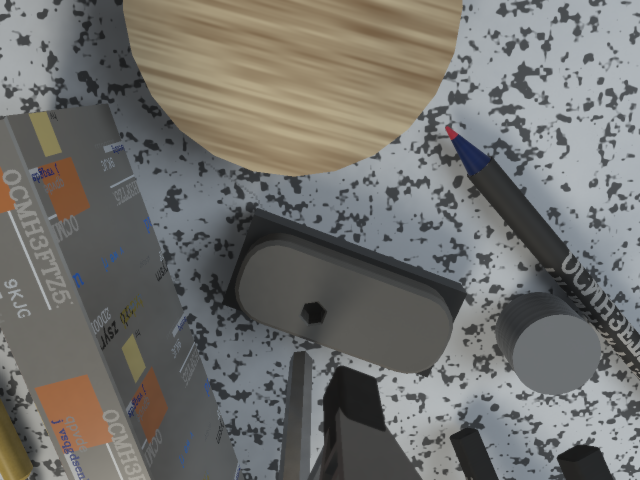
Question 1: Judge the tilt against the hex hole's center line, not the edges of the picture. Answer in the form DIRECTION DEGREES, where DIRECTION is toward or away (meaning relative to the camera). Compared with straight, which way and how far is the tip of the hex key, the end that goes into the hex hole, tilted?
toward 2

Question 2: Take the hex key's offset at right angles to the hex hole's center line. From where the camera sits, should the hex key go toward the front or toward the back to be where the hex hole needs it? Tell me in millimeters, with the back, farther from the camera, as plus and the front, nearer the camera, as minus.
-15 mm

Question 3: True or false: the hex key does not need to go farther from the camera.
True

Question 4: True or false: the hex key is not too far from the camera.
False

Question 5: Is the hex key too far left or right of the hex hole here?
left

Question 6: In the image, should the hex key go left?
No
